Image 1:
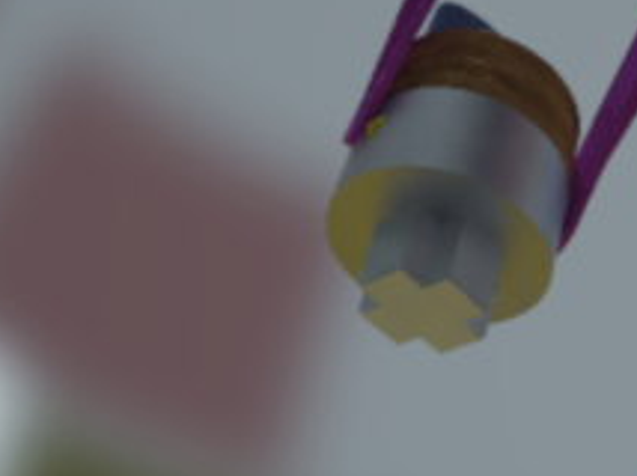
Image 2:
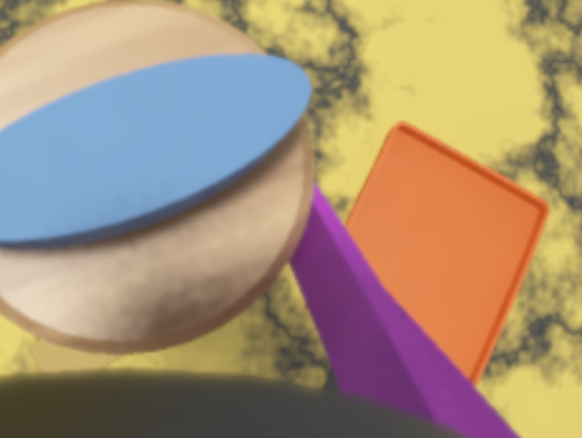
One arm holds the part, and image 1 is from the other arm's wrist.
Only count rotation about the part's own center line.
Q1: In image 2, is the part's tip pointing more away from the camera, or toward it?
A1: Away
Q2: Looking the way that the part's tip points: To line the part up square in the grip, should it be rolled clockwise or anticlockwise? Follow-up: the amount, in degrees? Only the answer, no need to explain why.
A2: Clockwise, 20.2°
